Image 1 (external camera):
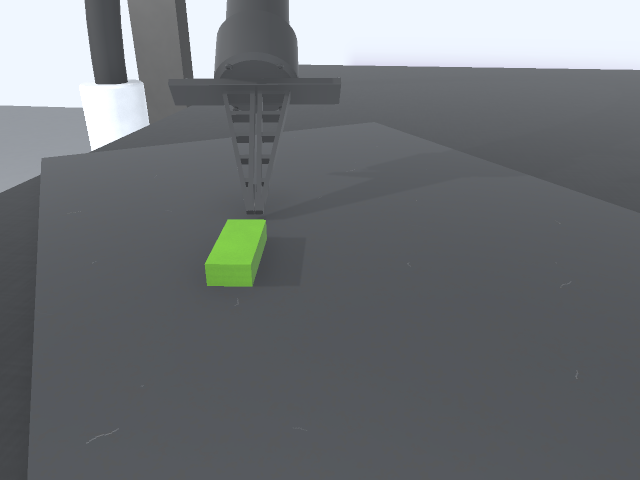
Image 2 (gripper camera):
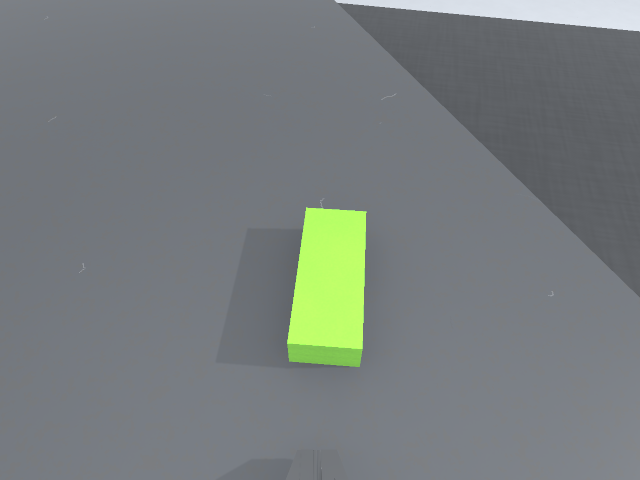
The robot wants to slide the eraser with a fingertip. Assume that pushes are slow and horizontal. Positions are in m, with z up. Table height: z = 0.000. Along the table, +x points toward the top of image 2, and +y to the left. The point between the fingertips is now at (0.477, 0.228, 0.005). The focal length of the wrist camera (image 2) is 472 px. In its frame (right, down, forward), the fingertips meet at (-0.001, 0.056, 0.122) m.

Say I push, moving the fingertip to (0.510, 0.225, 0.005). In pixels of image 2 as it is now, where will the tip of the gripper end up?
(326, 341)

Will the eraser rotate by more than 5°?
No
